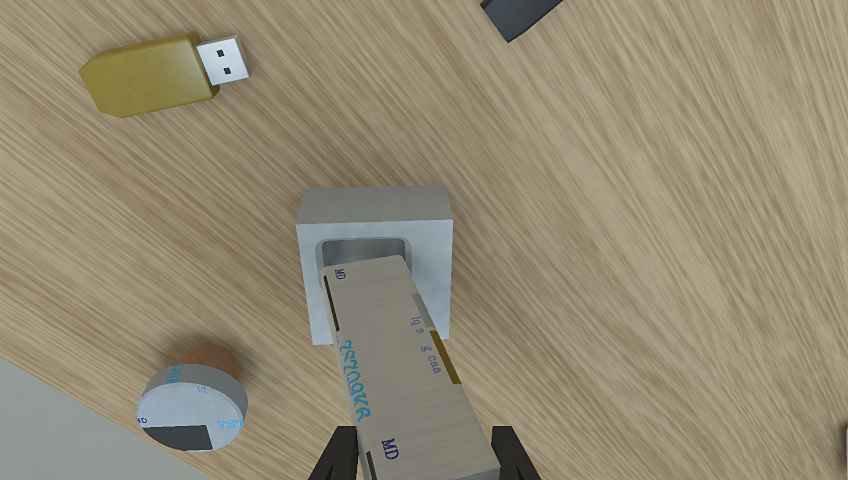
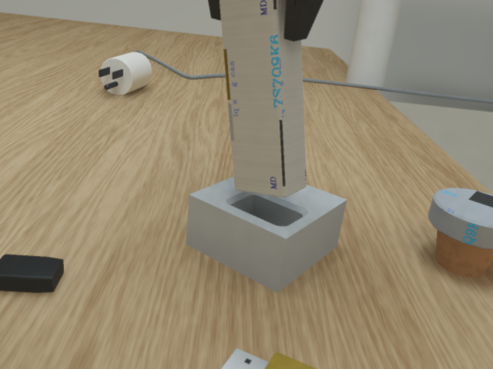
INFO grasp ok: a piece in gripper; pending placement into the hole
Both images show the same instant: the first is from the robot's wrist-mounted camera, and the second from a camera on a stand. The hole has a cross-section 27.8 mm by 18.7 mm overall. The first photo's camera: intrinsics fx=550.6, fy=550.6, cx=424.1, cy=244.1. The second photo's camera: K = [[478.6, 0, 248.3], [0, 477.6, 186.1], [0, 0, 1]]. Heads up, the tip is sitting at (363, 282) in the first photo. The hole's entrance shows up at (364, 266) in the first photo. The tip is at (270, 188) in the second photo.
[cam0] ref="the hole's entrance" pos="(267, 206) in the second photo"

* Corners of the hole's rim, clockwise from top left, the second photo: (228, 201), (253, 189), (305, 211), (282, 225)
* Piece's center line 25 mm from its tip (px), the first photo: (380, 332)
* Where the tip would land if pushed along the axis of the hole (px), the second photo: (267, 206)
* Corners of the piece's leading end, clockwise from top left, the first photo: (319, 266), (402, 253), (403, 296), (325, 310)
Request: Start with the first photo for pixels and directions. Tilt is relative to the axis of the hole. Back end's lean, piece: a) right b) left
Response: a
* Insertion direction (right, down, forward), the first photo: [-0.07, -0.54, 0.84]
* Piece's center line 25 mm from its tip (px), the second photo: (266, 129)
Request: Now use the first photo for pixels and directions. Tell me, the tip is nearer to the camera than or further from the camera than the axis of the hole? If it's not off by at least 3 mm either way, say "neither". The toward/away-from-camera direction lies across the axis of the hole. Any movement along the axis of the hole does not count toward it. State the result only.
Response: neither
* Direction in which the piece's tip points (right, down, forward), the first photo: [-0.29, -0.52, 0.80]
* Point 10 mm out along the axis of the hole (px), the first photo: (363, 283)
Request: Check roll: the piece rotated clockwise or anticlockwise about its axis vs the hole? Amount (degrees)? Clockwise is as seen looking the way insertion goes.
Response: 0 degrees
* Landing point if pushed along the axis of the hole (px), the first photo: (364, 267)
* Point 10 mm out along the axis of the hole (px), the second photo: (269, 185)
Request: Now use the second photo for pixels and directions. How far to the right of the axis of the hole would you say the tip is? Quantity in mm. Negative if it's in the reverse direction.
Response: 0
